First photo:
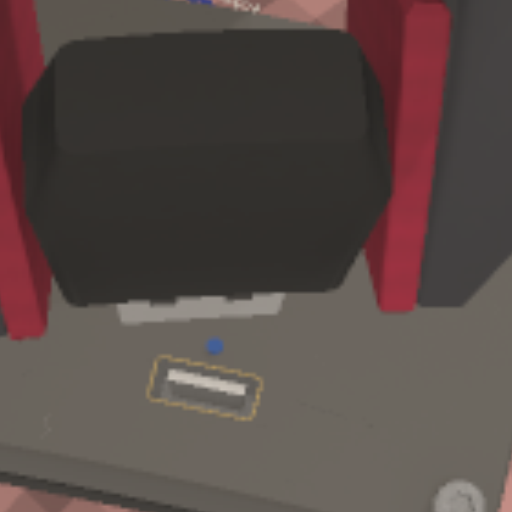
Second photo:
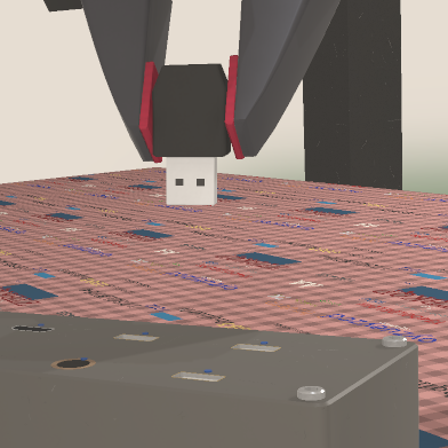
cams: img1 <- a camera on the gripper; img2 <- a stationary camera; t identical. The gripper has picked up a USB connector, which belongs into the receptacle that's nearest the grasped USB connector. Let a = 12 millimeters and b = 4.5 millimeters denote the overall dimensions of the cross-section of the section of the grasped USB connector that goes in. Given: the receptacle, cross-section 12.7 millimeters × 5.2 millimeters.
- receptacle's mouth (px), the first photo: (204, 387)
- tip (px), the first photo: (198, 291)
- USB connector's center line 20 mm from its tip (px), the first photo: (203, 196)
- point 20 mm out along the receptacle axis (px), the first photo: (199, 349)
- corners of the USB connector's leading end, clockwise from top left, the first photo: (118, 270), (274, 261), (278, 315), (121, 325)
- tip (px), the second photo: (191, 204)
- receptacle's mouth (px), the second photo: (198, 376)
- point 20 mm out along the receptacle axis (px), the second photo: (194, 300)
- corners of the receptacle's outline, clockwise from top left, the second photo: (171, 376), (181, 372), (225, 376), (215, 381)
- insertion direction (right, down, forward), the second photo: [0.07, 0.98, 0.19]
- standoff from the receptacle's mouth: 44.7 mm
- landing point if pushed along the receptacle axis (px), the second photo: (199, 378)
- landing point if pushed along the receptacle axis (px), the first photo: (209, 398)

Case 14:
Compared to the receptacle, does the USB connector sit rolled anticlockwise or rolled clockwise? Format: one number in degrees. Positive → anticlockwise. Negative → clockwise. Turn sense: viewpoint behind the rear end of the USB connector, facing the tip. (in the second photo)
17

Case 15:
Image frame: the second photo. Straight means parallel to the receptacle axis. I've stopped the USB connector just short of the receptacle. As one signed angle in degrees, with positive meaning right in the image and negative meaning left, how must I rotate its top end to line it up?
-2°

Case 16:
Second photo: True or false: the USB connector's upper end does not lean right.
false

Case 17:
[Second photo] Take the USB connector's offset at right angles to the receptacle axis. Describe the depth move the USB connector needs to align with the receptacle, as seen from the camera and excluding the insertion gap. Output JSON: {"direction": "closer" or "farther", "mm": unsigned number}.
{"direction": "farther", "mm": 1.5}

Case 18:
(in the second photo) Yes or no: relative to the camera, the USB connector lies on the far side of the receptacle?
No

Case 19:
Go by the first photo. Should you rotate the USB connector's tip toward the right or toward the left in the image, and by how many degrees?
Toward the right, 3°

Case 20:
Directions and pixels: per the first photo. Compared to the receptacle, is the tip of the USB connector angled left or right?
Left.

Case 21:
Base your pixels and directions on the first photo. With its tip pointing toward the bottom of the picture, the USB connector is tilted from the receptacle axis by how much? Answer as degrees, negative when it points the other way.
-1
